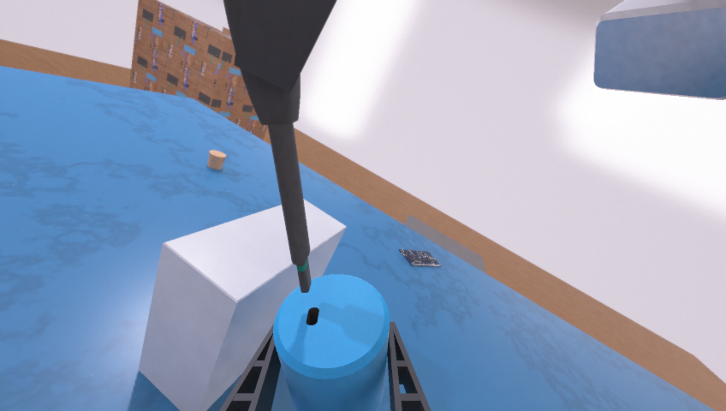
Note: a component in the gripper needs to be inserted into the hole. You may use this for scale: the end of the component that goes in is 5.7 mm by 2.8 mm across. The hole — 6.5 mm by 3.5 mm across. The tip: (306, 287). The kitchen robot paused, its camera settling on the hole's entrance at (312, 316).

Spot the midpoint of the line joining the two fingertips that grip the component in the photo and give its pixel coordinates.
(265, 75)
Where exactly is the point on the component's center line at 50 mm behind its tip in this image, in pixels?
(282, 132)
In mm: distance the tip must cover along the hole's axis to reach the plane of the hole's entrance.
7.5 mm
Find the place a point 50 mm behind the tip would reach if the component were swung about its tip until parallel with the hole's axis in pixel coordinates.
(281, 138)
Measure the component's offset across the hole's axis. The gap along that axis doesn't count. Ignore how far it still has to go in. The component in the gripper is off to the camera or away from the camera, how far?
Away from the camera, 6.0 mm.
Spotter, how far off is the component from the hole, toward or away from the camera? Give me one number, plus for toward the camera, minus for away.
-6.0 mm
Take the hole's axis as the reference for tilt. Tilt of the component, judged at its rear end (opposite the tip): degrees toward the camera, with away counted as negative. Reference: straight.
-7°
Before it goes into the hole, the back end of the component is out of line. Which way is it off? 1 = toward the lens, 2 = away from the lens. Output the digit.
2
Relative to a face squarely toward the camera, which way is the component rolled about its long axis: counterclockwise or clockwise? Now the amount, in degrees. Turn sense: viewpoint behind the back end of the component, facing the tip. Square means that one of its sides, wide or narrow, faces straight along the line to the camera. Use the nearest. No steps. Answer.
Clockwise, 18 degrees
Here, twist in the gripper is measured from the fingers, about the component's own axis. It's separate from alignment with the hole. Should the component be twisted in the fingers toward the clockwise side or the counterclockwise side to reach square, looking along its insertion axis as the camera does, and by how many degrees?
the counterclockwise side, 16 degrees
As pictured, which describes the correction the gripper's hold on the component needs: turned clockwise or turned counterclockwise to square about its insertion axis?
It needs to be turned counterclockwise.
